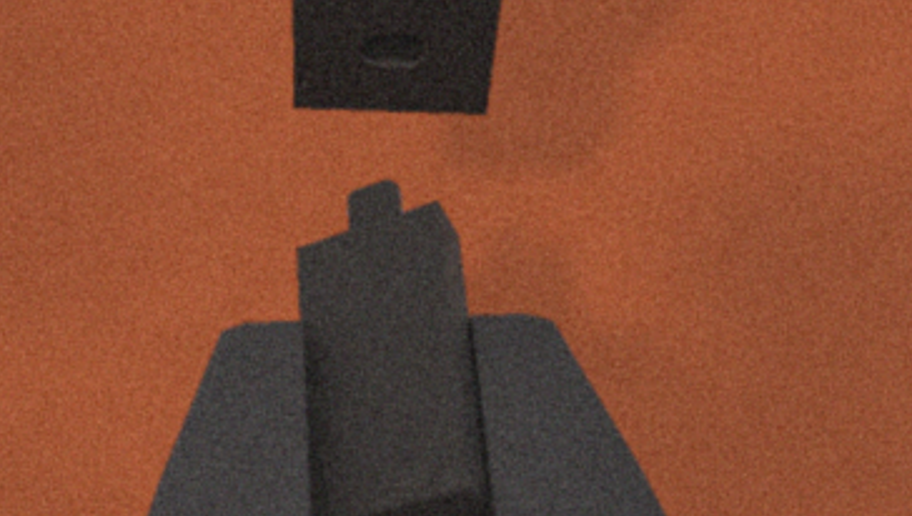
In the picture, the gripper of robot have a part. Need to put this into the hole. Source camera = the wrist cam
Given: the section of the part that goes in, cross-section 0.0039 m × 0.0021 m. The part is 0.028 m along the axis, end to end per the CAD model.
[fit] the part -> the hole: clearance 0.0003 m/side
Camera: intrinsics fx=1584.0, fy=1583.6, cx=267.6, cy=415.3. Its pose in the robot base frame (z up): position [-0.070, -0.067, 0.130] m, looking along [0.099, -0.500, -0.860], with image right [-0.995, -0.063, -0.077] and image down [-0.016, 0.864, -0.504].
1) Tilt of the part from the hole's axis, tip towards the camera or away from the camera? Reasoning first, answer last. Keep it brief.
If it were straight, the part would be seen about 49° from end-on
It's seen about 48° from end-on
Its rear end leans 49 - 48 = 1° towards the camera, so its tip points away from the camera
Final answer: Away
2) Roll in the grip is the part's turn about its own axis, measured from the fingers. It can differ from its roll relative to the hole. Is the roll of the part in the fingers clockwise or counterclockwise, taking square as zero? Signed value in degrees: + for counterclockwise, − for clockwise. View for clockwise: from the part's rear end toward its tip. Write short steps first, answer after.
Across its tip, its midline runs from (348,202) to (398,184)
Square in the fingers, that would run from (346,194) to (400,192)
So it's rolled about 25° counterclockwise
Final answer: 25
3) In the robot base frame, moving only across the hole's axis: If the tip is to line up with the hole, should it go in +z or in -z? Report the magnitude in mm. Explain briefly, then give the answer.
Move right ≈ 1.0 mm, along [-1.00, 0.00, -0.04]
Move away from the camera ≈ -6.3 mm, along [0.04, 0.04, -1.00]
z: 1.0 × -0.04 + -6.3 × -1.0 = 6.3 mm
Final answer: +z, 6.3 mm
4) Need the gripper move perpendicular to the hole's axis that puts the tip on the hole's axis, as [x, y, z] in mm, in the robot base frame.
[-1.3, -0.3, 6.3]
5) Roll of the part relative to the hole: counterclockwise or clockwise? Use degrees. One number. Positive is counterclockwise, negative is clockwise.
25
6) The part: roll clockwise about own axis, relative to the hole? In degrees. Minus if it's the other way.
-25
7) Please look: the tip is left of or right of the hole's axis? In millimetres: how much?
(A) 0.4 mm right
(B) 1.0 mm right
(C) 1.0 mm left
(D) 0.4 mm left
C
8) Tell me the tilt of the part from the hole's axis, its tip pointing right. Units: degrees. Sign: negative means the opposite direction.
-5
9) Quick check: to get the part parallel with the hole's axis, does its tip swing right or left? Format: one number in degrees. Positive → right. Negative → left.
5
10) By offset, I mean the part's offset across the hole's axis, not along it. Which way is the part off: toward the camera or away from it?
Away from the camera, 6.3 mm.
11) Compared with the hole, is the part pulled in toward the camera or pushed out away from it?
Pushed out
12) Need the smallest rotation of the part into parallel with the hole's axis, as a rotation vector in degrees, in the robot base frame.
[-2, 0, -5]
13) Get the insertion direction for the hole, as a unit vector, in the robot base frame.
[0.00, -1.00, -0.04]
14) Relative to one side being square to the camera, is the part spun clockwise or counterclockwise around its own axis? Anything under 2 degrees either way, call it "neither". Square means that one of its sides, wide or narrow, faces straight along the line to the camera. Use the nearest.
Counterclockwise
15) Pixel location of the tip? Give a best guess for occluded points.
(373,193)
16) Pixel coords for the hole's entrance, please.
(393,50)
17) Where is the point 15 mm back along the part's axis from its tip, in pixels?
(387,361)
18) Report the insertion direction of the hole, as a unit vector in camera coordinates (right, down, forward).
[0.07, -0.84, 0.54]
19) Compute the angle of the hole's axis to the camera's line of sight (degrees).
44 degrees
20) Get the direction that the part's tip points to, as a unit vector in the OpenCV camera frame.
[-0.02, -0.82, 0.57]
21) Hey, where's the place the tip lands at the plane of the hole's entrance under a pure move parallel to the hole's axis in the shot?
(376,112)
